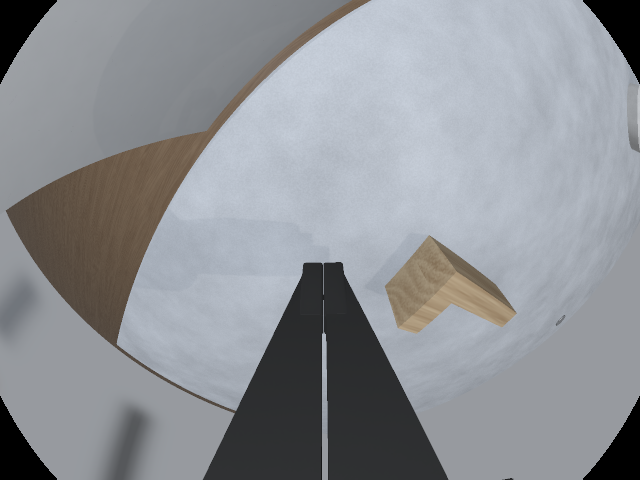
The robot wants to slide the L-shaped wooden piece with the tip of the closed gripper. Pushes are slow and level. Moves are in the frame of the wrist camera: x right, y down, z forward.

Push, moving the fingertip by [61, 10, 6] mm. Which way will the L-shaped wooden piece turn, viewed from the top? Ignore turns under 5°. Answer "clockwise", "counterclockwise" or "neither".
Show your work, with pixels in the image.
The push goes from [323, 272] to [429, 285].
In the image, it goes mostly right.
The center of mass is at [462, 289].
The push's line passes through the center of mass.
Pushing right, through the center of mass, slides it with almost no turn.
Answer: neither
